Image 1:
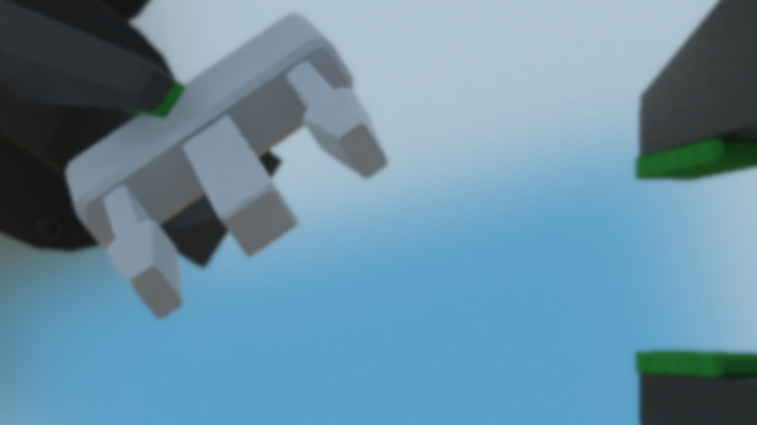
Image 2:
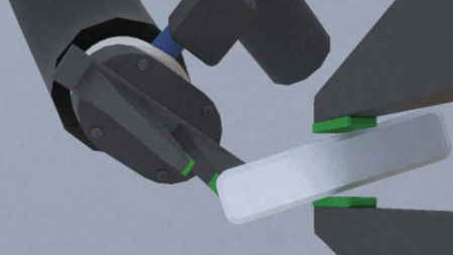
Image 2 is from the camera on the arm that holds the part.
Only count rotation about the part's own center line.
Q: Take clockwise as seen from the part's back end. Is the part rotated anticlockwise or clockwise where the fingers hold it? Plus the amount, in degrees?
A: Anticlockwise, 18°

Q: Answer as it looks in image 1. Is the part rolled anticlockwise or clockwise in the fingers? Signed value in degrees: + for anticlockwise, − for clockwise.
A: -18

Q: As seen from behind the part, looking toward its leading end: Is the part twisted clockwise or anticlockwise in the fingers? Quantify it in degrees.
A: Anticlockwise, 18°

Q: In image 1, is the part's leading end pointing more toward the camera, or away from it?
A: Toward

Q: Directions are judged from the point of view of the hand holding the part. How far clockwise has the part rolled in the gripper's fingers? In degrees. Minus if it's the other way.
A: -18
